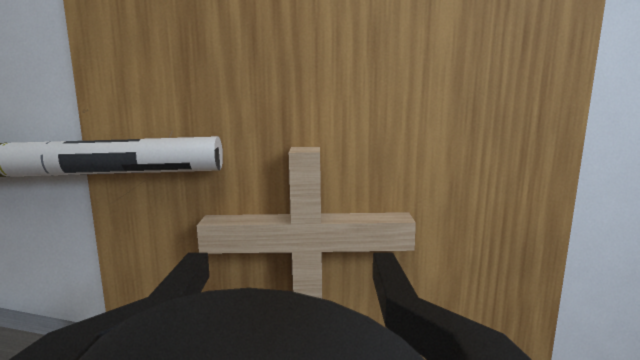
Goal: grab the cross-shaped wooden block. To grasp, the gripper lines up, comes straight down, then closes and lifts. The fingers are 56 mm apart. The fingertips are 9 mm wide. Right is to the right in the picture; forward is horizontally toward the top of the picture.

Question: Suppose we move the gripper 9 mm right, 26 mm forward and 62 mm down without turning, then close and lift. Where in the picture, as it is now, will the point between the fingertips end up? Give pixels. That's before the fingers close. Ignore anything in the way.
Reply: (317, 157)

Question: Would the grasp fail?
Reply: No.

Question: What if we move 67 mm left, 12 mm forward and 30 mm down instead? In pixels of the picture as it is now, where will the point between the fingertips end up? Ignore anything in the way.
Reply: (129, 206)
